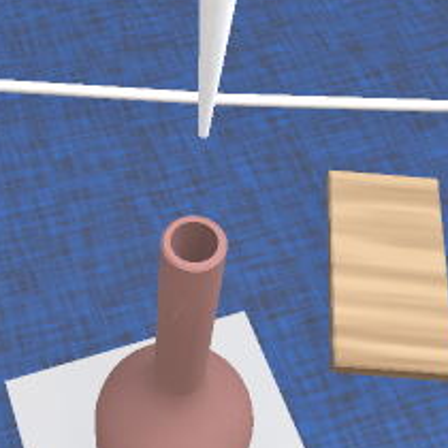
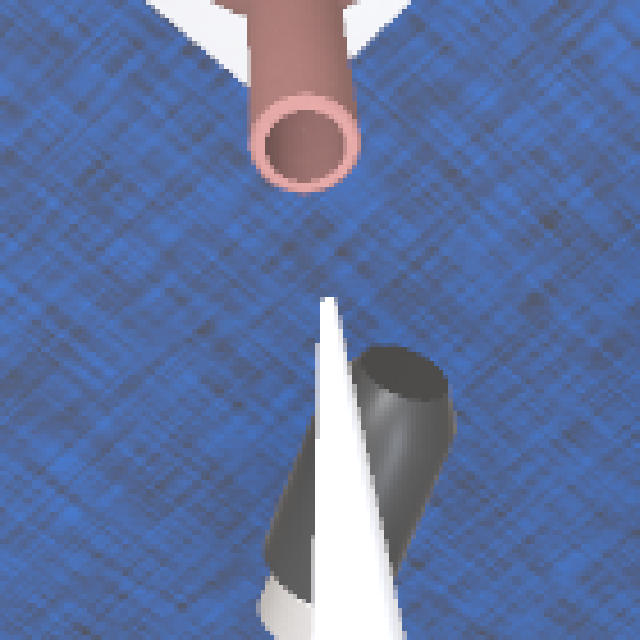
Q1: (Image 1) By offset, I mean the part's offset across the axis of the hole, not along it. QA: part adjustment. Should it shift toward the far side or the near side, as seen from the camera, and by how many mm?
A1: Far side, 1 mm
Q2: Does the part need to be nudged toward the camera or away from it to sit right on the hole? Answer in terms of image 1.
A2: Away from it
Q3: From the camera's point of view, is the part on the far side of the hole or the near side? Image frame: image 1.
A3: The near side
